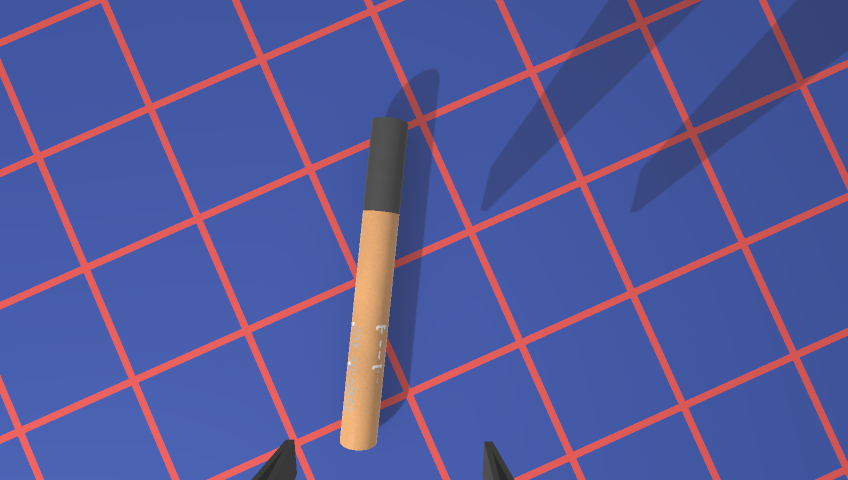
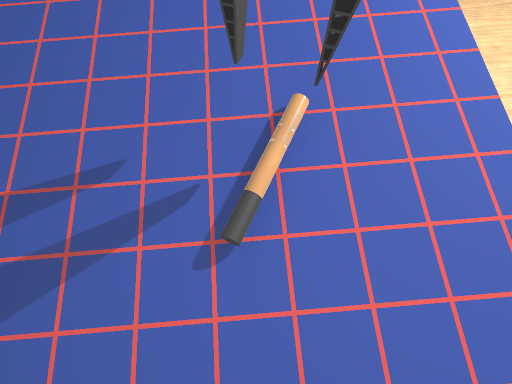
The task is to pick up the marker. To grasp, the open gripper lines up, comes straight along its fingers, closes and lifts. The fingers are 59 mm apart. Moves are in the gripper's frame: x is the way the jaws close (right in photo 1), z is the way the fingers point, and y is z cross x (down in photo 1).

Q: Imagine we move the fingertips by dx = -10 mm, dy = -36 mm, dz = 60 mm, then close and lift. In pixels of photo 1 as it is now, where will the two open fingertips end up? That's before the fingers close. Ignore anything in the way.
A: [308, 282] and [443, 284]

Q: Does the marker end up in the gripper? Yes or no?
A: Yes

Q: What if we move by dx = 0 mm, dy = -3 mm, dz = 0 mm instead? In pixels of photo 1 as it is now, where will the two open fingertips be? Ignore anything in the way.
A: [295, 448] and [483, 450]
